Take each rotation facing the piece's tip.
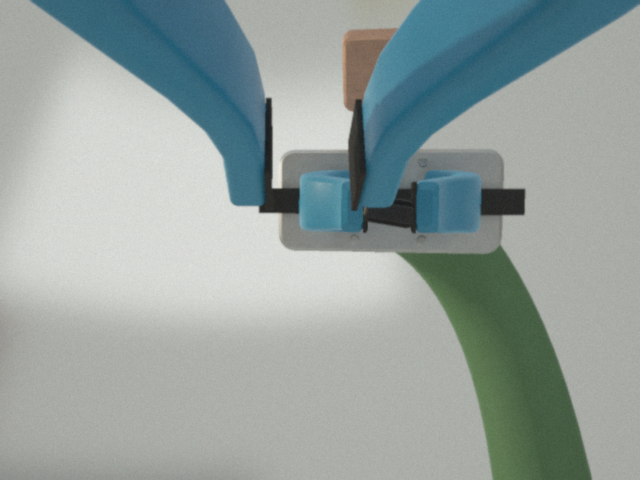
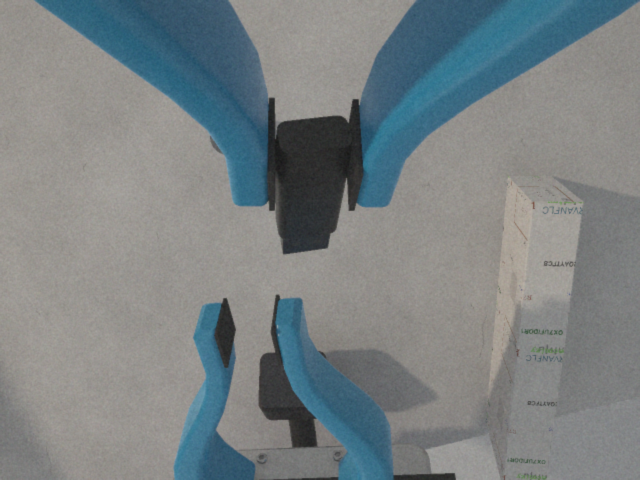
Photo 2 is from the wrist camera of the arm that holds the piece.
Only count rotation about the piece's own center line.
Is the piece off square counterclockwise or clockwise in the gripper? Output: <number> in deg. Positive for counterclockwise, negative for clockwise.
-9
